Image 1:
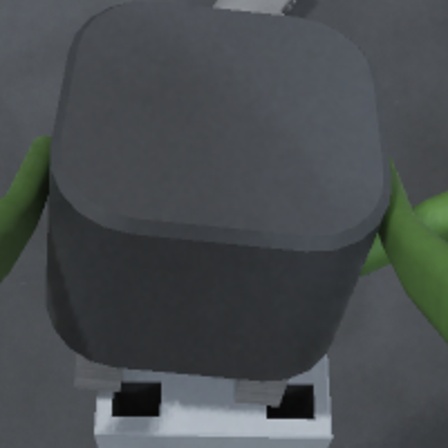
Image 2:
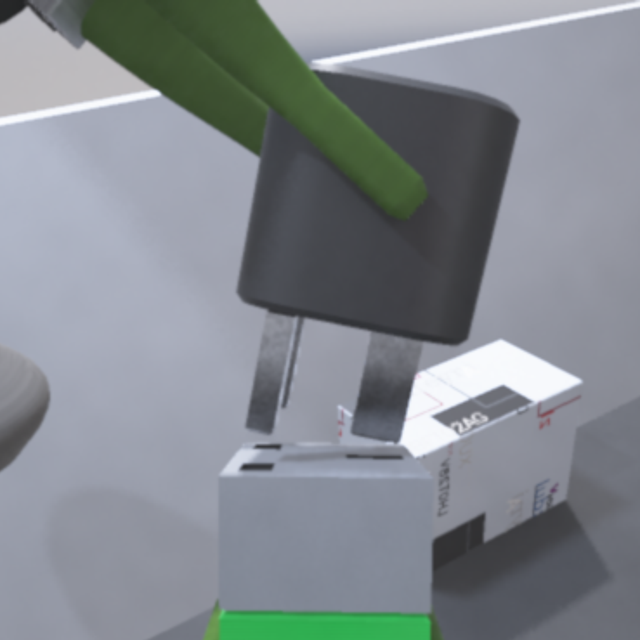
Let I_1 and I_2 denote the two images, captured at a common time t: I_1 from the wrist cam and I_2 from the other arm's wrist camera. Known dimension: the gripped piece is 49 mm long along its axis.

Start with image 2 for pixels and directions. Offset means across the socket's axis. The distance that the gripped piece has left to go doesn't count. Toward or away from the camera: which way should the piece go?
Toward the camera
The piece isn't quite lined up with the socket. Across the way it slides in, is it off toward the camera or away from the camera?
away
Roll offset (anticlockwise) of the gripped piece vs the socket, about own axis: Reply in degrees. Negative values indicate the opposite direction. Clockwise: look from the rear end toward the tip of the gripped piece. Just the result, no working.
-2
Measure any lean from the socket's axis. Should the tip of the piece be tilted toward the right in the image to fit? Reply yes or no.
yes
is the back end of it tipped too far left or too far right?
right
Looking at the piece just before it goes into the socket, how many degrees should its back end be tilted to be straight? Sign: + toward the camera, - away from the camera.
-6°
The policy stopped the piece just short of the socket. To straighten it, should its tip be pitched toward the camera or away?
Its tip should be pitched toward the camera.
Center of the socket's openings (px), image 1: (214, 331)
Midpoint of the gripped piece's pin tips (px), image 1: (181, 319)
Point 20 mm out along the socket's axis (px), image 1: (217, 285)
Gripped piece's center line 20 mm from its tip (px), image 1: (196, 244)
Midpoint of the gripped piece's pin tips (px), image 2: (328, 428)
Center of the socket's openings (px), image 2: (325, 456)
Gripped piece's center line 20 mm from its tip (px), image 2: (354, 302)
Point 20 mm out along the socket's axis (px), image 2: (326, 324)
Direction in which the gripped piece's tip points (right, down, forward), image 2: [-0.19, 0.96, 0.19]
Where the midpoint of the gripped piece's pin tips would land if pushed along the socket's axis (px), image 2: (327, 452)
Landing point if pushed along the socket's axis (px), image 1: (181, 327)
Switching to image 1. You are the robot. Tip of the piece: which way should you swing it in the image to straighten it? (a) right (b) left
a
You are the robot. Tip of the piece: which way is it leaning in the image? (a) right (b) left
b
